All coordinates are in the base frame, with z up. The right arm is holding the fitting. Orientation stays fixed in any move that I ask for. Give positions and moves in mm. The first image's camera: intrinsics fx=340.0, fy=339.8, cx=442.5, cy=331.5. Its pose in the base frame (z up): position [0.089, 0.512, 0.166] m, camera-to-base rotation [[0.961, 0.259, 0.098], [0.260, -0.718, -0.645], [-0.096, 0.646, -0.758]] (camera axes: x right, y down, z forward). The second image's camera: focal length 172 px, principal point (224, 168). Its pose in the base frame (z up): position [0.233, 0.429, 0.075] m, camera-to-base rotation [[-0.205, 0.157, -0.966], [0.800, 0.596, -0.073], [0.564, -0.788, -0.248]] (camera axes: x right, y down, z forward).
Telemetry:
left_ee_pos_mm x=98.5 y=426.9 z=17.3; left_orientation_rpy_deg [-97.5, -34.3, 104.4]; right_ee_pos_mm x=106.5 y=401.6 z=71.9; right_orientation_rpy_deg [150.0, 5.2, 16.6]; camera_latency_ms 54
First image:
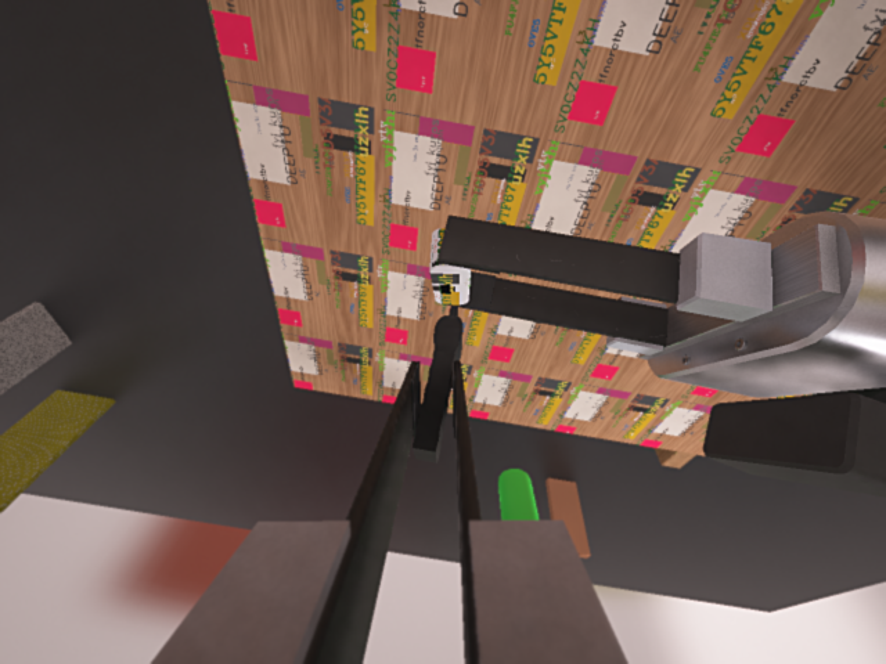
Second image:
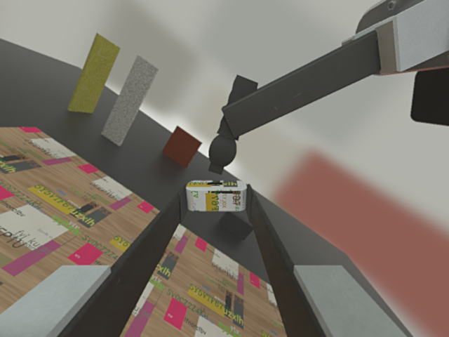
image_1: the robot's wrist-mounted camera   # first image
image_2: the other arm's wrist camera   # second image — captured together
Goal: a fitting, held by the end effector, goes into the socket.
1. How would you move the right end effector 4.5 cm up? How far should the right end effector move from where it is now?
x=0.0 y=0.0 z=45.0
